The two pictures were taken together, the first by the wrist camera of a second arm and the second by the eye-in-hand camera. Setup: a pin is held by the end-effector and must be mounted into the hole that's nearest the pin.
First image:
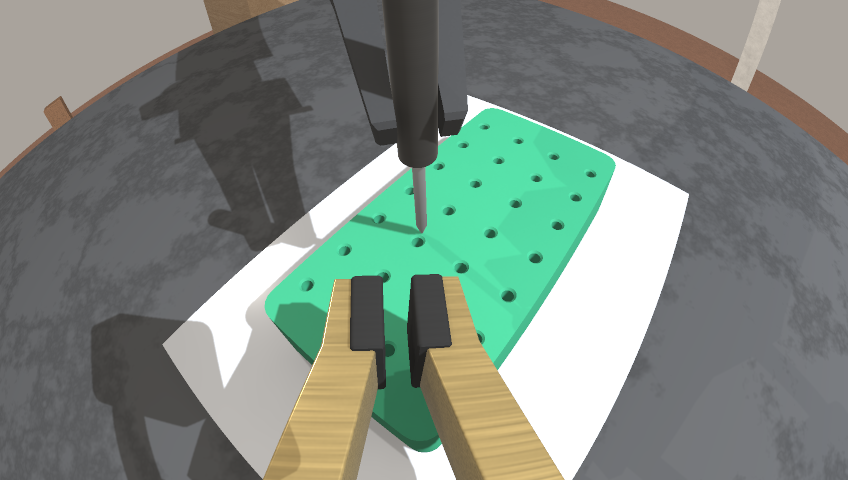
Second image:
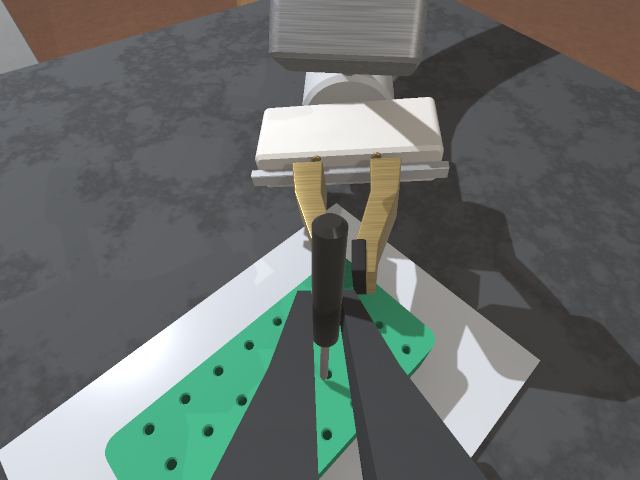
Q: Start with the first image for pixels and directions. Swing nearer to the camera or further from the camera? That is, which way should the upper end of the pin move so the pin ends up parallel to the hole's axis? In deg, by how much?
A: 8° further

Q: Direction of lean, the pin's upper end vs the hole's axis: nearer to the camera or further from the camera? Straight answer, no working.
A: nearer

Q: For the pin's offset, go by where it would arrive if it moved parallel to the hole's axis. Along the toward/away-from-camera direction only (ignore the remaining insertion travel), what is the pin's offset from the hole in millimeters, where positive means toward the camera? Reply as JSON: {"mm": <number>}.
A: {"mm": -3.3}

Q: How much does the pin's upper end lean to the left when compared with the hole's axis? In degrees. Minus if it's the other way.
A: 0

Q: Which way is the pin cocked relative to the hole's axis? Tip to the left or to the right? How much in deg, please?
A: 0°

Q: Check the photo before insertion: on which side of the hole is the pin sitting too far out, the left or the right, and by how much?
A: The right, 1.8 mm

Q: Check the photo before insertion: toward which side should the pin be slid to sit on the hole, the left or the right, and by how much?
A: The left, 1.8 mm
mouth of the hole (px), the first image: (417, 240)
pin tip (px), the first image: (422, 232)
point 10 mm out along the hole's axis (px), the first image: (415, 221)
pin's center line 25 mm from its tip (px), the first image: (419, 188)
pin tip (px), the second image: (323, 380)
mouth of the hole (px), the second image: (327, 373)
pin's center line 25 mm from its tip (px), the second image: (324, 354)
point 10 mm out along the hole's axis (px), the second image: (328, 367)
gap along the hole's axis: 0.2 mm
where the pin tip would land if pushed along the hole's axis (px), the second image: (323, 380)
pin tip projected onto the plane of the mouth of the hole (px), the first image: (422, 233)

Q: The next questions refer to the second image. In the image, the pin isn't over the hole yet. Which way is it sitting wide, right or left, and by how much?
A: Left, 1.8 mm

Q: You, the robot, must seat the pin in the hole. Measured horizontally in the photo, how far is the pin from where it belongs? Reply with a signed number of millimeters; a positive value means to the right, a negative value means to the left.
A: -1.8 mm

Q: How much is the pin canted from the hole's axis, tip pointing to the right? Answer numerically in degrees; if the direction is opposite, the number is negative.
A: 1

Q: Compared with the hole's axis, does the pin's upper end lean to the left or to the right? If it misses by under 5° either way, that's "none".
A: none
